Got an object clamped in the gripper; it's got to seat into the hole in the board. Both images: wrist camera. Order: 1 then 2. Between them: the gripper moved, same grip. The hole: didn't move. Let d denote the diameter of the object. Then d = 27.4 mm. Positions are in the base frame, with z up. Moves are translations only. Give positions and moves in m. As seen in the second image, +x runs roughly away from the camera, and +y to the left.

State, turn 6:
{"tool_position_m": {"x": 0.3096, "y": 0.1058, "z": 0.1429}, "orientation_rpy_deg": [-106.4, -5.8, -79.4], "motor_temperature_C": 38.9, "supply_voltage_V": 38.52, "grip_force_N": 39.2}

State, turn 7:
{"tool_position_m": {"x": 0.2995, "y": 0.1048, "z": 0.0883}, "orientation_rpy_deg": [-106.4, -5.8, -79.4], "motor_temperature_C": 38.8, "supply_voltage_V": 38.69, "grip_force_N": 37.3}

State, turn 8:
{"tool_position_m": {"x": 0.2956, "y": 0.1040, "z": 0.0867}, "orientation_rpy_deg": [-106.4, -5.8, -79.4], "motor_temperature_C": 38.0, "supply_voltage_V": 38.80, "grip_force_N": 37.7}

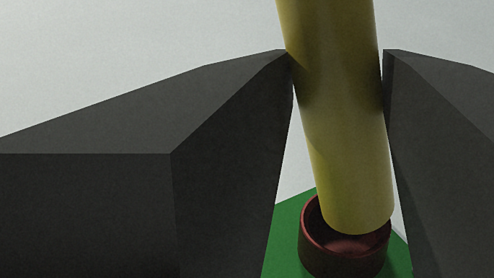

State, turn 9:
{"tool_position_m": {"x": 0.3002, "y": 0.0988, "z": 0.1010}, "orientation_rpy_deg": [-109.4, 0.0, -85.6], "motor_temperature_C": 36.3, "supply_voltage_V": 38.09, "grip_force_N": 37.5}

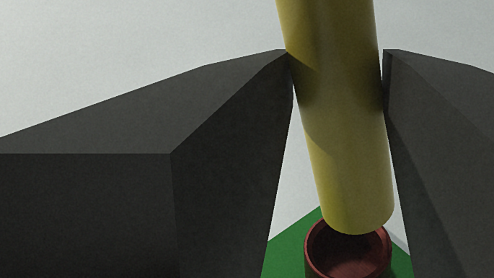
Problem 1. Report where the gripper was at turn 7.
{"x": 0.2995, "y": 0.1048, "z": 0.0883}
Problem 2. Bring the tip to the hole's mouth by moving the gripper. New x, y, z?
{"x": 0.2962, "y": 0.1021, "z": 0.0828}
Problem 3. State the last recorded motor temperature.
36.3 C
